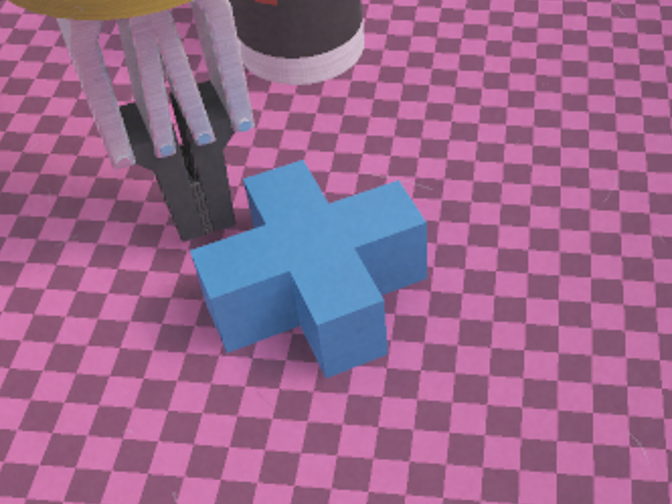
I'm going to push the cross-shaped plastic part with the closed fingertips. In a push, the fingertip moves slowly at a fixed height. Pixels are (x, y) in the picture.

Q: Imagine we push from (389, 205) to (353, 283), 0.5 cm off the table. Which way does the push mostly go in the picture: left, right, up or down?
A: down

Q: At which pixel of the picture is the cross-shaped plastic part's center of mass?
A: (314, 265)

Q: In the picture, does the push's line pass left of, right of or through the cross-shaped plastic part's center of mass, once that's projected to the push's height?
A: Right of it

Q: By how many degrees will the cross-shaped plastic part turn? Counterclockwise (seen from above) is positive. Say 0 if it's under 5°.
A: -23
